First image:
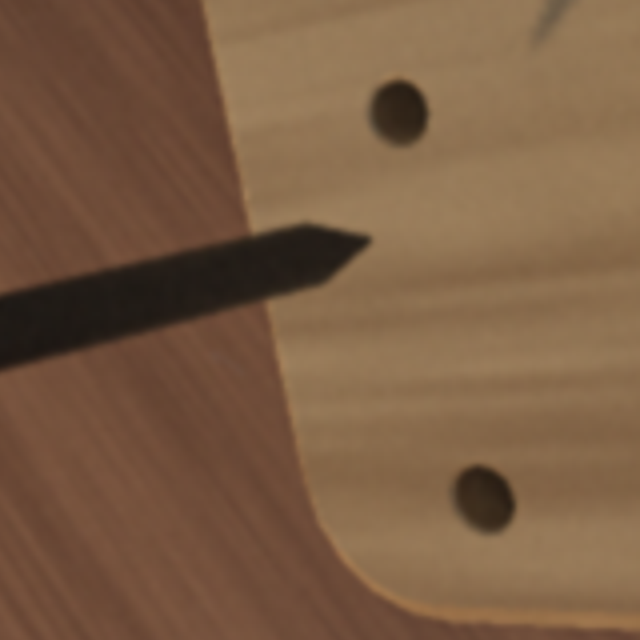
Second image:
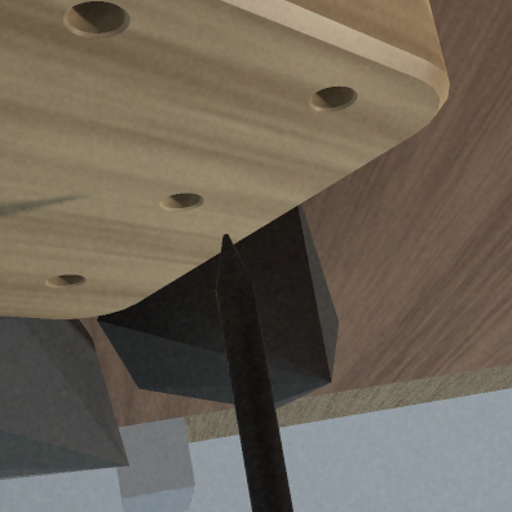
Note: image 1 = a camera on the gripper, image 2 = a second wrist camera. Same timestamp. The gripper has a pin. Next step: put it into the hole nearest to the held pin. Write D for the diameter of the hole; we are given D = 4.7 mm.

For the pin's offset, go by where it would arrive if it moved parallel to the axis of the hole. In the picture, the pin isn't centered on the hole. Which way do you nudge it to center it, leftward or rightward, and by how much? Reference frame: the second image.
Leftward, 4.4 mm

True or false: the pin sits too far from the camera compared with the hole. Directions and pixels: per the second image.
False

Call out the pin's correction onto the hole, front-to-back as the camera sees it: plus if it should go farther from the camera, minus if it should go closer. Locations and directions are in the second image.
+7.0 mm
